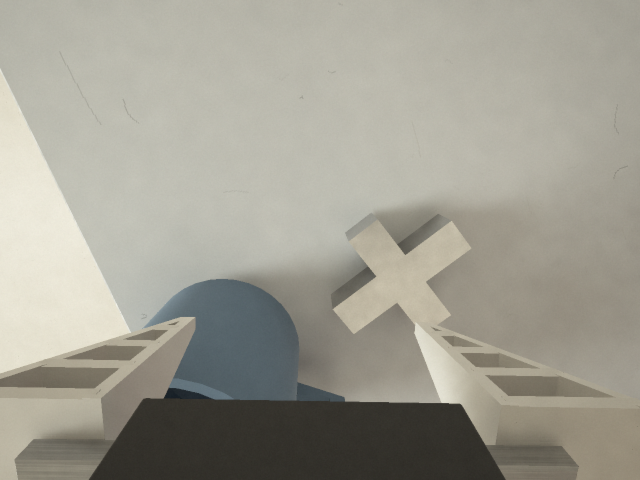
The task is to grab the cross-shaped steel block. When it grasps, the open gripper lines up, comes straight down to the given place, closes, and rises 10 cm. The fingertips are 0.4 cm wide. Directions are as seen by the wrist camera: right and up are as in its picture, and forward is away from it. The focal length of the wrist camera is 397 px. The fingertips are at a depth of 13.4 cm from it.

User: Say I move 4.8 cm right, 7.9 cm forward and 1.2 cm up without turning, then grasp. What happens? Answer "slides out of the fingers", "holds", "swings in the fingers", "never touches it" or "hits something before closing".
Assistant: holds

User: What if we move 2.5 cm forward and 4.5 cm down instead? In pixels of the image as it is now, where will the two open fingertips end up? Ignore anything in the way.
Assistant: (215, 423) and (400, 426)

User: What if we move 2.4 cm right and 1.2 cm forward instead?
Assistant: (270, 315) and (470, 320)

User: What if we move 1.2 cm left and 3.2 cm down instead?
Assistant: (159, 417) and (380, 420)
